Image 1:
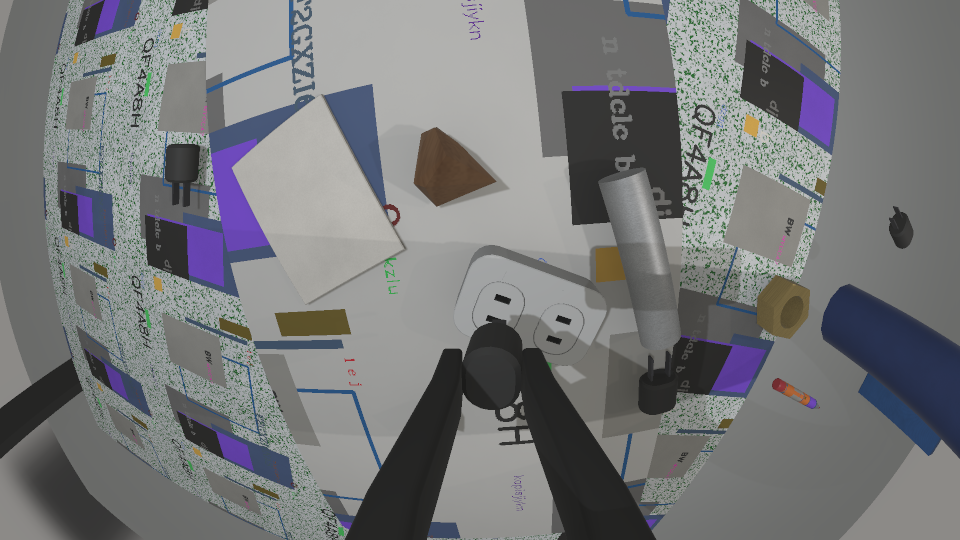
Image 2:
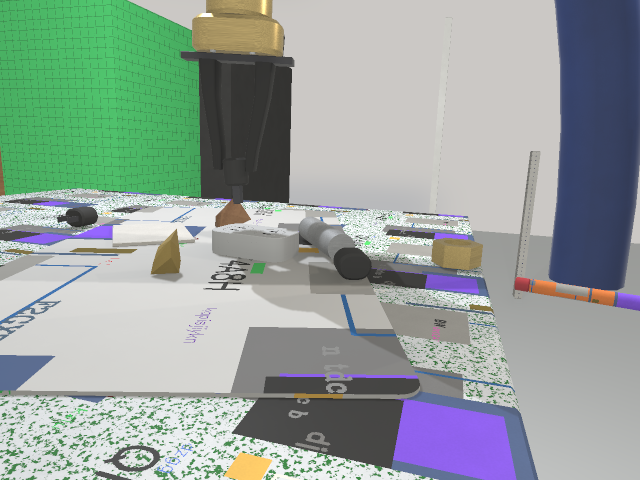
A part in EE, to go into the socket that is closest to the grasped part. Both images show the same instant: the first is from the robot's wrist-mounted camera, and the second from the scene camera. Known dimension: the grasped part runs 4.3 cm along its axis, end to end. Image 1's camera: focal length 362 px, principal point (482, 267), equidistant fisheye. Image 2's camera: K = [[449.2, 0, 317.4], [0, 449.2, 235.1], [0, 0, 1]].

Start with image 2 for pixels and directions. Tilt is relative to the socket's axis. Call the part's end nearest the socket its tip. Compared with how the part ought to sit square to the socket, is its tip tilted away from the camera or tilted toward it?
Toward it

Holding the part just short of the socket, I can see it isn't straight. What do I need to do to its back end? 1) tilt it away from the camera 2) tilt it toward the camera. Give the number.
2

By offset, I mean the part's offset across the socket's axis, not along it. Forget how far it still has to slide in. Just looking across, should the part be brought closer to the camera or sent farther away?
farther away

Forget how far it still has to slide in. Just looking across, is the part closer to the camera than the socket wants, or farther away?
closer

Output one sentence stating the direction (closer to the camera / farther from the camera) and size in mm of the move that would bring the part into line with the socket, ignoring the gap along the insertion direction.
Move it 1.1 mm farther from the camera.

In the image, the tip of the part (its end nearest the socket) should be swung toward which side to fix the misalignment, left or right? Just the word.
left
